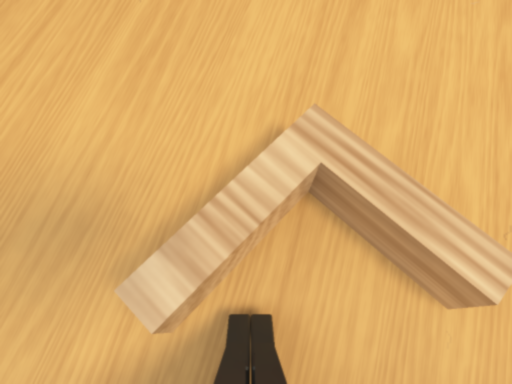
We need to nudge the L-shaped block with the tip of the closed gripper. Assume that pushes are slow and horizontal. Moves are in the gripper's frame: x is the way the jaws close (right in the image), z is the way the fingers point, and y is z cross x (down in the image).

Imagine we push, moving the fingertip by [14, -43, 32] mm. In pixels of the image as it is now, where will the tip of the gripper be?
[287, 178]

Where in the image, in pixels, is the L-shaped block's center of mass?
[310, 218]

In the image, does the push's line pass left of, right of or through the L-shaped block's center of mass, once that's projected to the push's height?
Left of it

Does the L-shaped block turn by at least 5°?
Yes.
